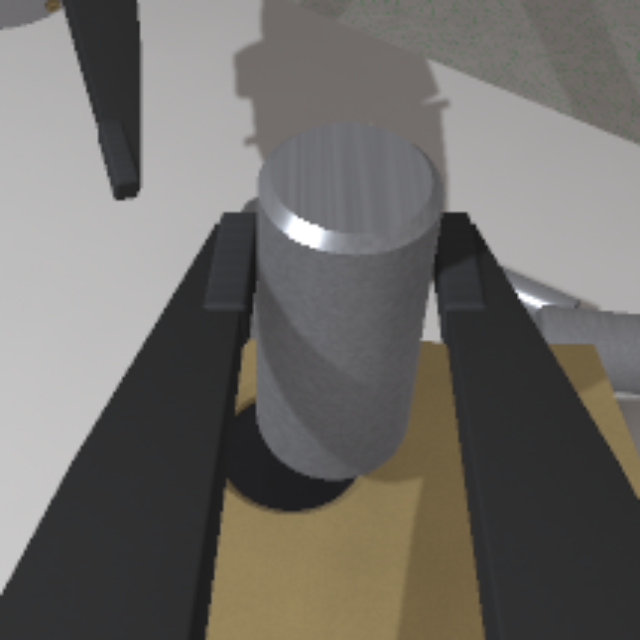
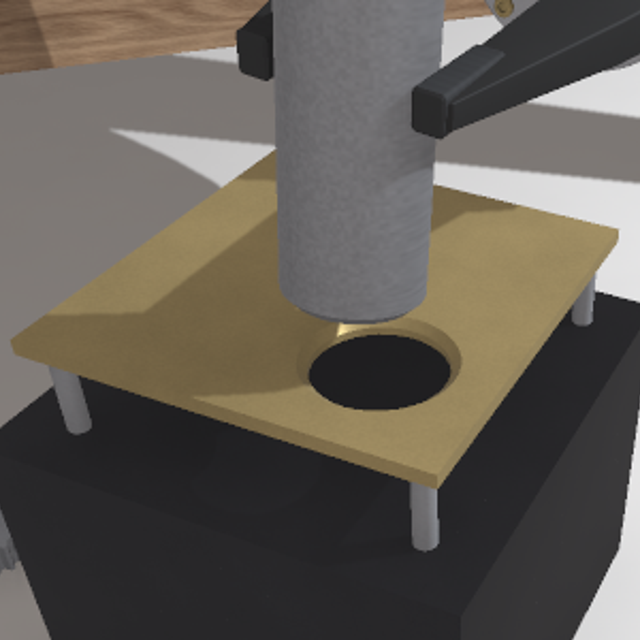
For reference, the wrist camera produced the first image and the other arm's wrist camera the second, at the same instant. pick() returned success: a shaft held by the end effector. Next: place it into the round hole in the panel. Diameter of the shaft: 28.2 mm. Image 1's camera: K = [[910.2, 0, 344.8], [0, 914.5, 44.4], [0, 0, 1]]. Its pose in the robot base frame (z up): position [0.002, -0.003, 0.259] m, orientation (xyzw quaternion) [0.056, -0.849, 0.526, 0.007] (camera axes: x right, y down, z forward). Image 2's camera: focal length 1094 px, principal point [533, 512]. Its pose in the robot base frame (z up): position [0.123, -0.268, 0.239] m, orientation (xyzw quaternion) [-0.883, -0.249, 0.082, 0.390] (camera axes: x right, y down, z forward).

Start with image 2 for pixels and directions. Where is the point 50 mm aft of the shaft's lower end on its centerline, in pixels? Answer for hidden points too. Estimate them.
[359, 22]

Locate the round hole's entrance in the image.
[379, 360]

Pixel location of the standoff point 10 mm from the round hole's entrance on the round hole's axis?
[377, 317]

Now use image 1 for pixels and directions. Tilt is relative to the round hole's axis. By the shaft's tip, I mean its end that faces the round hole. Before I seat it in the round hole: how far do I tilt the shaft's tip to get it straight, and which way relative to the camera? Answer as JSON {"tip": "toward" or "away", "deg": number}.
{"tip": "toward", "deg": 8}

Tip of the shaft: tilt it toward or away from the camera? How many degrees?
Toward, 8°

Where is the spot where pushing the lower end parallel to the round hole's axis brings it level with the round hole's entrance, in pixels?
[328, 453]

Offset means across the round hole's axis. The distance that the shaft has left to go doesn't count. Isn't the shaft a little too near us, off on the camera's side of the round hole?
Yes

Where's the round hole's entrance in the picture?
[292, 438]

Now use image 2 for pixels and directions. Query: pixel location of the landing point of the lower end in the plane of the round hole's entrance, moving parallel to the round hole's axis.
[356, 342]

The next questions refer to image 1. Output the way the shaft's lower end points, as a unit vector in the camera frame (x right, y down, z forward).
[-0.06, 0.82, 0.56]

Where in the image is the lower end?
[332, 413]

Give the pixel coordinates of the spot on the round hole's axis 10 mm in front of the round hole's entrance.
[294, 401]

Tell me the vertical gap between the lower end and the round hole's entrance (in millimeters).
10.9 mm

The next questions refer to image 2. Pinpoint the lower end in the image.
[353, 295]

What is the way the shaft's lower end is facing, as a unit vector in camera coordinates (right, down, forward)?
[-0.12, 0.80, 0.59]
